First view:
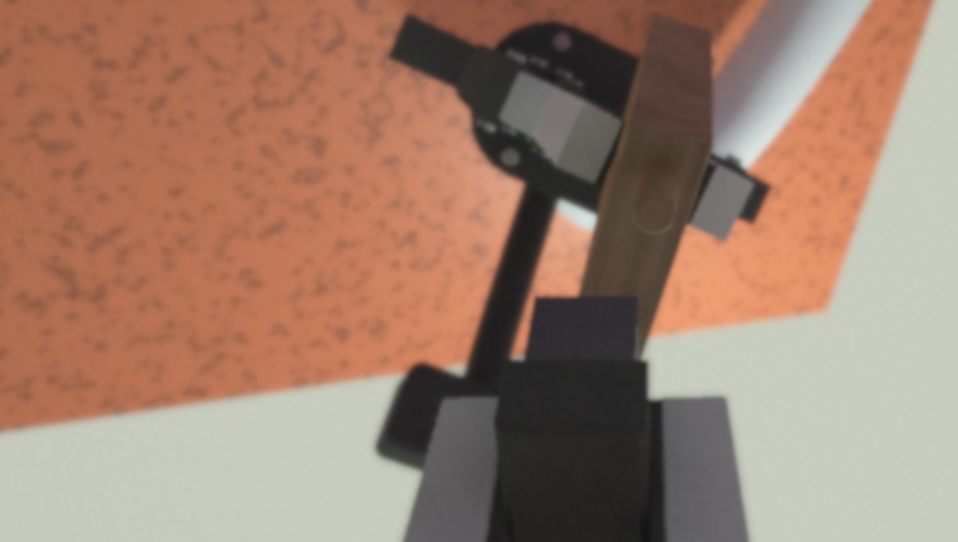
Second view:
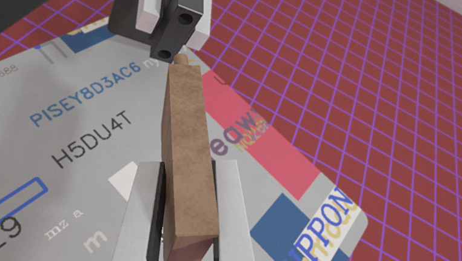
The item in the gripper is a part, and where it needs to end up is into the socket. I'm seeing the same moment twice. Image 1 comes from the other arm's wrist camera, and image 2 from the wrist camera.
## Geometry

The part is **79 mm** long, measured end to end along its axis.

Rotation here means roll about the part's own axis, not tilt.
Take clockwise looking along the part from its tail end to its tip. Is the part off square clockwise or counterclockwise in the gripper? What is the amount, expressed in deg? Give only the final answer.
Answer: clockwise, 11.3°
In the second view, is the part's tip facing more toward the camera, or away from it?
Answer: away
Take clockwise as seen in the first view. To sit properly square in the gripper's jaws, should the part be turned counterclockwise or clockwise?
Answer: clockwise
